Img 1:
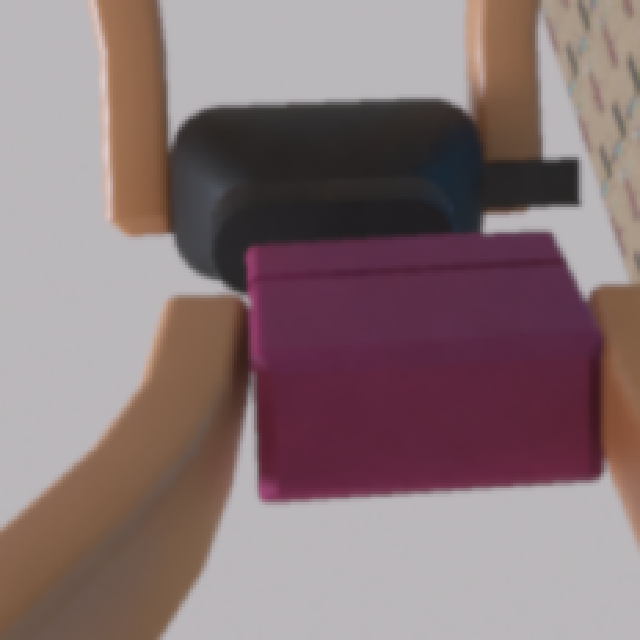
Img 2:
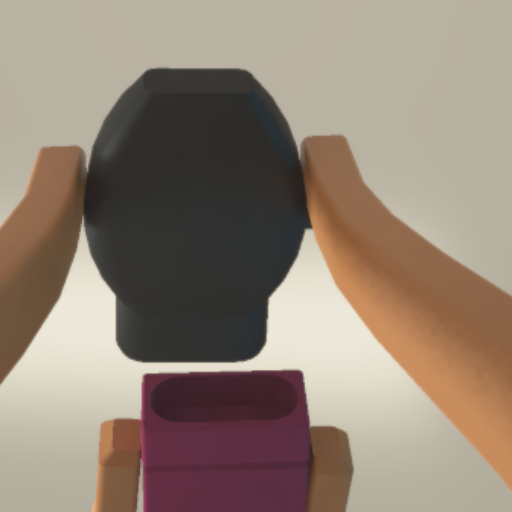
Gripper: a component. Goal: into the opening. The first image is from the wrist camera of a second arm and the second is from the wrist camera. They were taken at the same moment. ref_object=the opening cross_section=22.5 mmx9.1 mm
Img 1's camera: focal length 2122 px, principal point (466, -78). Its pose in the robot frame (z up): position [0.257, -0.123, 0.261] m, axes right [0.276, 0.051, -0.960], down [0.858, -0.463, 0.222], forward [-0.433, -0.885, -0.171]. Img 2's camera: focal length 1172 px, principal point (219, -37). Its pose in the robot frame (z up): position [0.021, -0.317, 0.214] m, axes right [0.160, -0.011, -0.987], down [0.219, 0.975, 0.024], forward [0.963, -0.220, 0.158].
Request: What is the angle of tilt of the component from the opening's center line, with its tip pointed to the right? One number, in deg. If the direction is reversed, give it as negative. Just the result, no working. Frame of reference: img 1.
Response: -1
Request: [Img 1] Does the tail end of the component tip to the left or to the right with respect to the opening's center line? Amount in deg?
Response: right, 1°
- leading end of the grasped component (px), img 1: (334, 248)
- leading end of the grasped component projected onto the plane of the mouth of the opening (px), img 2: (191, 403)
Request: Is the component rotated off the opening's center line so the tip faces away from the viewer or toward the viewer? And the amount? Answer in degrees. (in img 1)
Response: toward, 5°
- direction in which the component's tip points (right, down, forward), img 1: [0.09, 0.10, -0.99]
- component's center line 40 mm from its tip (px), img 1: (324, 153)
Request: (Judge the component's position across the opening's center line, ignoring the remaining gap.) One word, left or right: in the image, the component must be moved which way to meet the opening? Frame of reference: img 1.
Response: right
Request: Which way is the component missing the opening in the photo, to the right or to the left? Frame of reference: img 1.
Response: It's missing it to the left.
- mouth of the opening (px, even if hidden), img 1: (403, 303)
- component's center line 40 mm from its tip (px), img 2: (197, 99)
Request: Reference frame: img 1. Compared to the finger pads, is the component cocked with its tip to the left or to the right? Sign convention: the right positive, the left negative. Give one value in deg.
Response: -3
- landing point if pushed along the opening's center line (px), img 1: (342, 296)
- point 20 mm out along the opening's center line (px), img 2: (225, 295)
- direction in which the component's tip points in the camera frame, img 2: [-0.03, 0.94, 0.35]
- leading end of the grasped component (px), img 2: (191, 343)
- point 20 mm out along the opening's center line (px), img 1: (384, 225)
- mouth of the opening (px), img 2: (224, 397)
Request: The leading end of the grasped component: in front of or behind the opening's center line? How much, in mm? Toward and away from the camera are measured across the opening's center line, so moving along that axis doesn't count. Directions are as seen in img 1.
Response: in front, 1.7 mm
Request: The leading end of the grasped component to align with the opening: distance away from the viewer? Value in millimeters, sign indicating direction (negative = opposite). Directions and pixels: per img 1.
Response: 1.7
